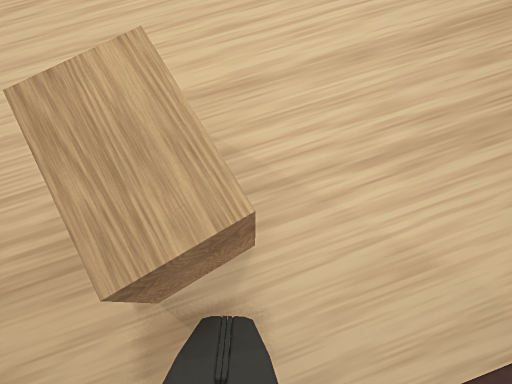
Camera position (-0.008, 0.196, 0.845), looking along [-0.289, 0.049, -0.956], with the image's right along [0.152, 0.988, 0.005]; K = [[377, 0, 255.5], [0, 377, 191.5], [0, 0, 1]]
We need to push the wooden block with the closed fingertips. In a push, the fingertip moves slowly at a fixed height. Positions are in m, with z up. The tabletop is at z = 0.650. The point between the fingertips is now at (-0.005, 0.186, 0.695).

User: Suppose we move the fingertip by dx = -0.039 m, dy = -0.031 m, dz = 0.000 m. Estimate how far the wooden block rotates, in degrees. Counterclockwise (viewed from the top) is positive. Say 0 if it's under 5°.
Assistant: -18

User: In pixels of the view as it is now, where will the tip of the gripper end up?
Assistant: (139, 231)

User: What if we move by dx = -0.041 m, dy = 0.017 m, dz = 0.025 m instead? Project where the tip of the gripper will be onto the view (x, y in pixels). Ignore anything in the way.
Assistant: (257, 191)

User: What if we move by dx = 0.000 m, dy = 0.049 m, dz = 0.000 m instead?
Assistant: (355, 299)

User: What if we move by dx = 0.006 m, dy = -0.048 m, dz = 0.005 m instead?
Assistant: (93, 360)

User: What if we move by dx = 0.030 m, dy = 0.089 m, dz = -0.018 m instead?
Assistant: (455, 359)

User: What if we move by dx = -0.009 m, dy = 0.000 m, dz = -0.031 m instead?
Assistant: (229, 297)

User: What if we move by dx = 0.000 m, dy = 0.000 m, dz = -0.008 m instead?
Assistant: (228, 319)
